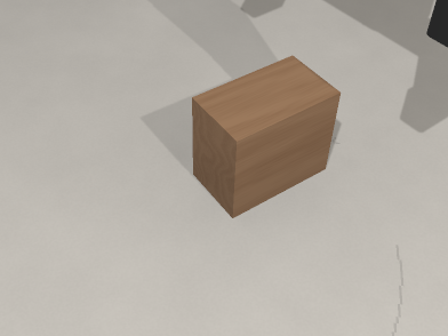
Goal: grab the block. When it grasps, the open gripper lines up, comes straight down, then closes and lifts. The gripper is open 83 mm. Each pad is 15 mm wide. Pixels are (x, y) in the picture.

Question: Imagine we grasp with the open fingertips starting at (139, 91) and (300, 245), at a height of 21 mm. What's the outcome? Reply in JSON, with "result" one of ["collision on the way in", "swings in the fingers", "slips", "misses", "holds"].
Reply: {"result": "holds"}
